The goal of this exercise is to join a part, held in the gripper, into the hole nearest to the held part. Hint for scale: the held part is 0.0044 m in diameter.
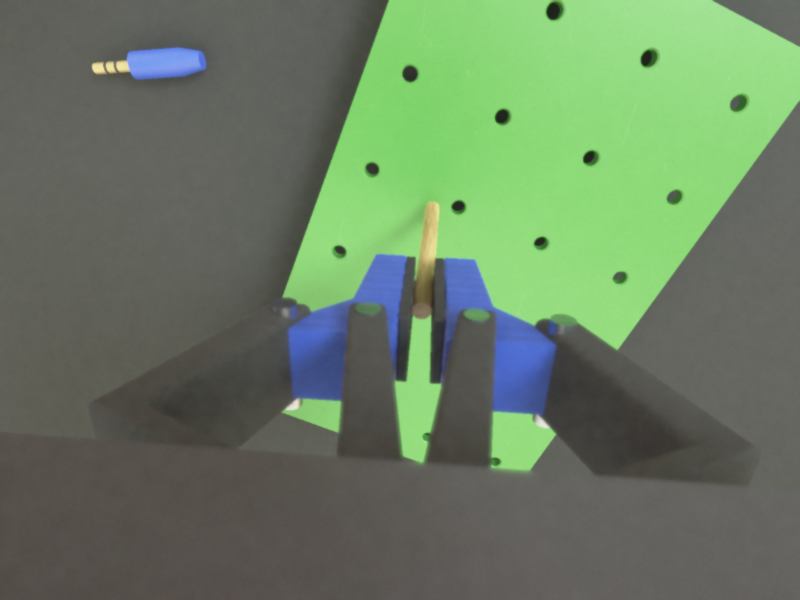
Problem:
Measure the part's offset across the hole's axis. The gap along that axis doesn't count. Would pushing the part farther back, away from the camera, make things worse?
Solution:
No

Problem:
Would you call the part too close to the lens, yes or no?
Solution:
Yes

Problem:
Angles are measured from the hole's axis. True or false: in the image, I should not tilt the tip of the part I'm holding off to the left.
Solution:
False

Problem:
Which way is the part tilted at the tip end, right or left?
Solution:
Right

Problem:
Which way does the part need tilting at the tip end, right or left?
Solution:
Left

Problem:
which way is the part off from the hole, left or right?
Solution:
left

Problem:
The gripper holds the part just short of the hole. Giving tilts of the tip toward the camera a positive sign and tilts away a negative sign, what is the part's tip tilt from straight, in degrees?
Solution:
+5°
